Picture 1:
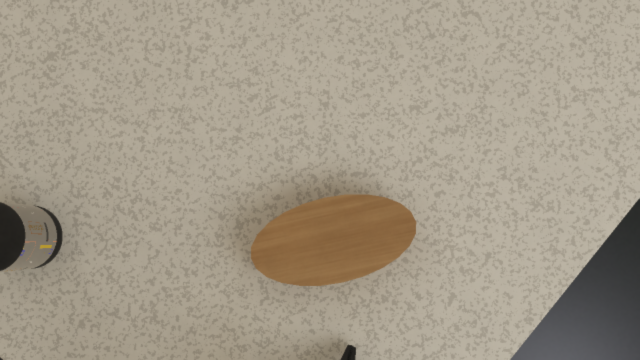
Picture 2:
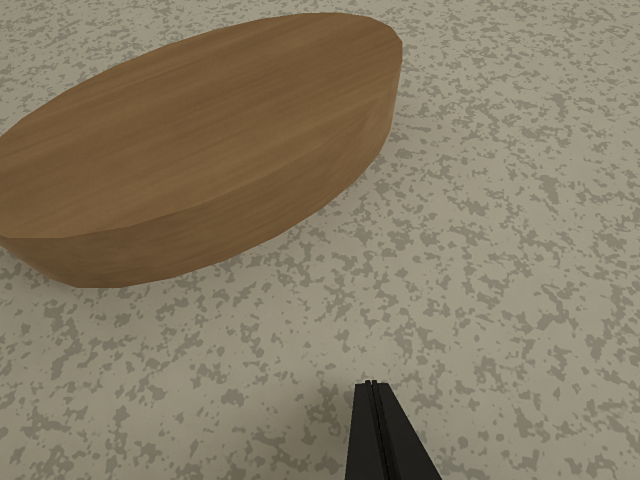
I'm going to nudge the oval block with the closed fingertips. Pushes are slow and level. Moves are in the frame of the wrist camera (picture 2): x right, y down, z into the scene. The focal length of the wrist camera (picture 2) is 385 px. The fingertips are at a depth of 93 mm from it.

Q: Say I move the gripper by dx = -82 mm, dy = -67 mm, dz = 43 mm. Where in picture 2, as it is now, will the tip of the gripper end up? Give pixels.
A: (122, 157)

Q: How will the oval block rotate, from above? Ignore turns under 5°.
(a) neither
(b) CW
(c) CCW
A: b
